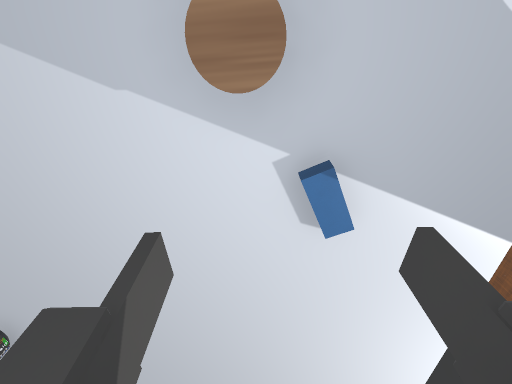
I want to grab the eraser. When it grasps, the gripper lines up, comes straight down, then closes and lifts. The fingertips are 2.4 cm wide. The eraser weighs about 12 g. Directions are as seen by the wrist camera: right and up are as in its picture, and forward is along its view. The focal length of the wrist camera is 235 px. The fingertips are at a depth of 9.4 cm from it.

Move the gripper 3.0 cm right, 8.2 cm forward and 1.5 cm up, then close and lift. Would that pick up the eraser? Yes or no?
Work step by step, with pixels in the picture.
Open fingertips: (249, 205) and (376, 202)
Their height above the table: 0.2 cm
Way in: clear.
The fingers overlap it by 1.0 cm from their tips.
Width at the pads: 2.5 cm
Once gripped, the pads press on it head-on.
Weight: about 12 g
Center of mass: (327, 201), 0.5 cm horizontally from the middle of where it's gripped
The pads can hold that.
Answer: Yes

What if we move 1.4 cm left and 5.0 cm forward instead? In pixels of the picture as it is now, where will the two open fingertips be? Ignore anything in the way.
(175, 232) and (331, 229)

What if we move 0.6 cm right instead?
(183, 254) and (422, 250)

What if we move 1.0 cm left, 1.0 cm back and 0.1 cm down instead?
(130, 265) and (397, 261)
